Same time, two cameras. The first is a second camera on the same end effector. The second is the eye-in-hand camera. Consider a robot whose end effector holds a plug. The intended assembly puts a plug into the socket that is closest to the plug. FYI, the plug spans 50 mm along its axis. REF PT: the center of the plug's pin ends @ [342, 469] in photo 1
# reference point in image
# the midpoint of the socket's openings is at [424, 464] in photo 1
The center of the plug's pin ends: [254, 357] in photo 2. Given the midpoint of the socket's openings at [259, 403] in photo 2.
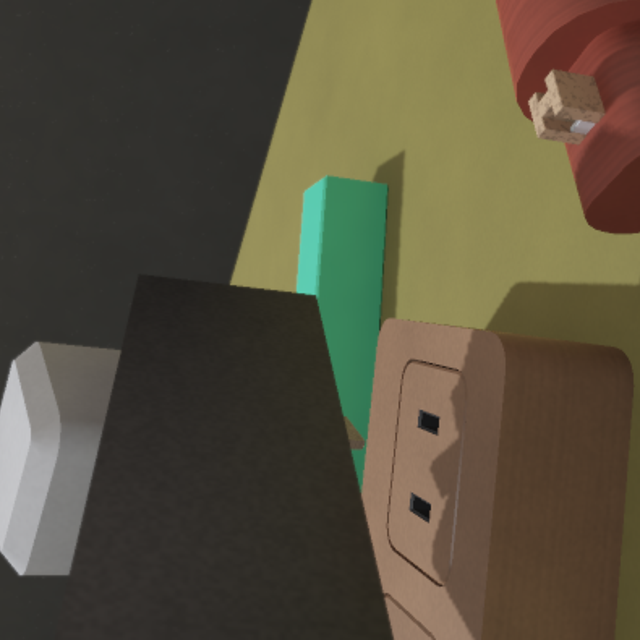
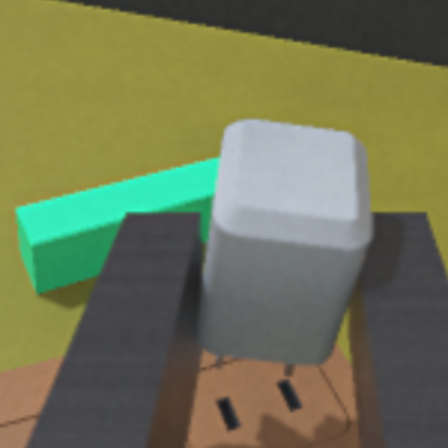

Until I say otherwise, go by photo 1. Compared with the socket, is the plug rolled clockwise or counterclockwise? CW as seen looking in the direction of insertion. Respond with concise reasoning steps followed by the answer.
Across its tip, its midline runs from [327, 508] to [357, 428]
Matched to the socket, that would run from [336, 518] to [347, 420]
So it's rolled about 24° clockwise
Answer: clockwise
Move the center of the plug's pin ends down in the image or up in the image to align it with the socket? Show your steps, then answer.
Tip at [342, 469], socket at [424, 464]
Gap along the axis ≈ 12.9 mm
Pushed straight in, it lands at [423, 476]
Its miss has a component of 12.1 px down in the image
Scale that way ≈ 6.86 px/mm
Offset = 12.1 / 6.86 = 1.8 mm
Answer: up
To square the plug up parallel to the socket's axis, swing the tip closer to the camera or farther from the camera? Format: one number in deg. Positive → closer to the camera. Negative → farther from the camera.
13
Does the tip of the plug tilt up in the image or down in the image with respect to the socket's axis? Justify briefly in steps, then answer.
Tip at [342, 469]
30 mm back along its center line: [153, 459]
If it were straight, that would be at [142, 451]
The difference has a component of 6.4 px down in the image
At about 7.47 px/mm, that's 6.4 / 7.47 = 0.9 mm
Its tail end leans asin(0.9 / 30) = 2° that way, so its tip points up in the image
Answer: up
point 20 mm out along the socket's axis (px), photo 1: [297, 452]
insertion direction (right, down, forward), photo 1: [0.97, 0.14, 0.18]
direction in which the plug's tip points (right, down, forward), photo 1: [0.90, 0.16, 0.39]
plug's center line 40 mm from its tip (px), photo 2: [287, 212]
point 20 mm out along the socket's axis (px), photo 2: [264, 325]
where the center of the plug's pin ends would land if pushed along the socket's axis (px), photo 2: [251, 407]
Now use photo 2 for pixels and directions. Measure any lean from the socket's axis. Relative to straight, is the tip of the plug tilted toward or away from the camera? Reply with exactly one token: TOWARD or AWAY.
AWAY
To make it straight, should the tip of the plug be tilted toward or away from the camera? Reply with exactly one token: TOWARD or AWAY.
TOWARD
